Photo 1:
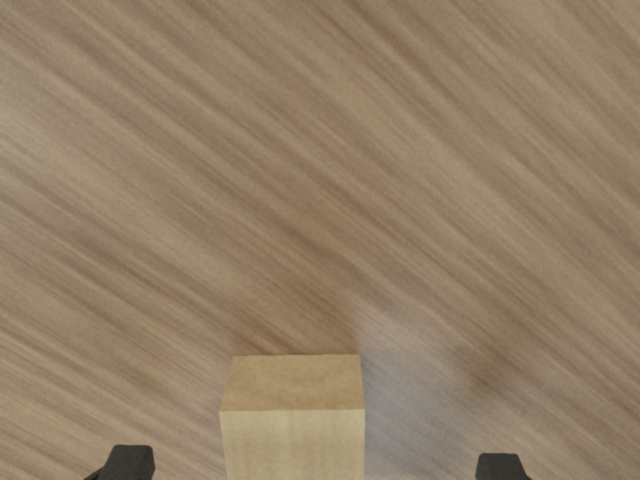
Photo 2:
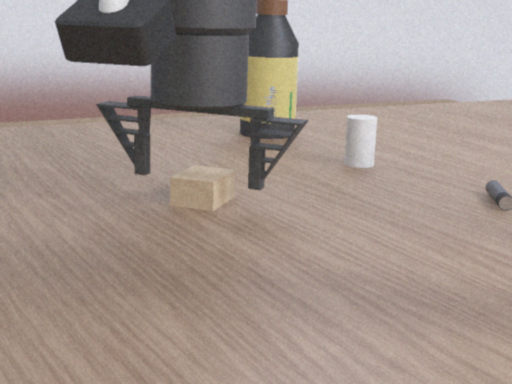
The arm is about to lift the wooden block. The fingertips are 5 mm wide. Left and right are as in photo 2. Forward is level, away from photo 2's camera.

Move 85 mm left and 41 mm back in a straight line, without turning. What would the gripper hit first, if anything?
The wooden block
